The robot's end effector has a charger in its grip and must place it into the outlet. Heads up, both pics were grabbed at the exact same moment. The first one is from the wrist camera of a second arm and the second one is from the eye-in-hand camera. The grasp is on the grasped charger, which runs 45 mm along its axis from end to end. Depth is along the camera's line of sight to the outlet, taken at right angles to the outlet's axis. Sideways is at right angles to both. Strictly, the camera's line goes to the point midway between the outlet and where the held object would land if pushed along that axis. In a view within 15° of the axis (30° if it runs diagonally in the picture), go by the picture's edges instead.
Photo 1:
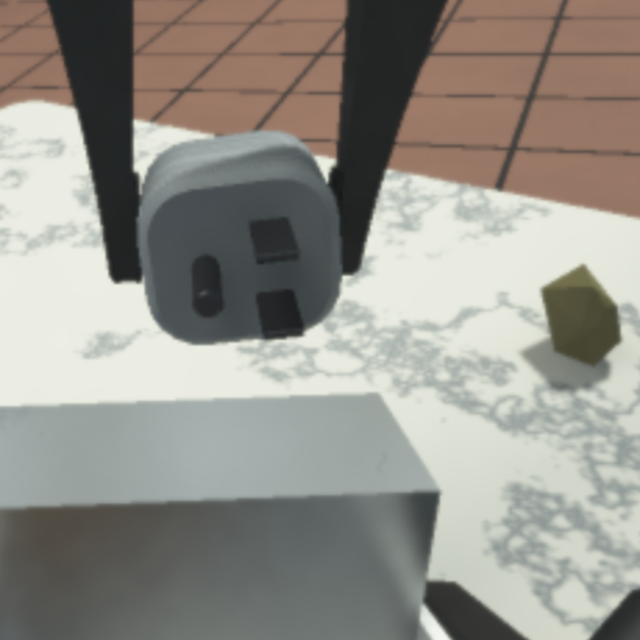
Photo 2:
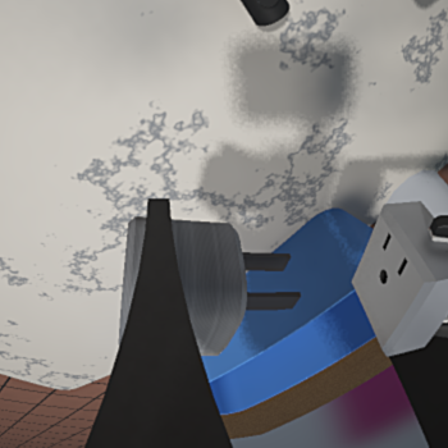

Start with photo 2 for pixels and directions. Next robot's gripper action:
Swing the charger's tail end 3.9° down in the image and 4.8° away from the camera, pivoting on its leading end. Roll it 7.8° counterclockwise, as seen from its tail end. Move the charger 4 mm up in the image and 13 mm away from the camera. Then slide it straight in.
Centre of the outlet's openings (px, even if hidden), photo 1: (246, 544)
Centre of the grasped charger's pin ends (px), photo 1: (247, 301)
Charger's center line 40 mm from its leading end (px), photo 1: (233, 219)
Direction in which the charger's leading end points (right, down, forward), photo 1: [-0.06, 0.45, -0.89]
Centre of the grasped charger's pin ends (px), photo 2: (285, 291)
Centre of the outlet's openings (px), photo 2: (389, 264)
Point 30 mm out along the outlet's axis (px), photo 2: (312, 274)
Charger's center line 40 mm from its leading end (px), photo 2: (140, 286)
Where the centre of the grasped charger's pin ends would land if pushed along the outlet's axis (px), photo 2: (411, 274)
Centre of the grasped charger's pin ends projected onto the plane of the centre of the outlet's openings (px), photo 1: (315, 454)
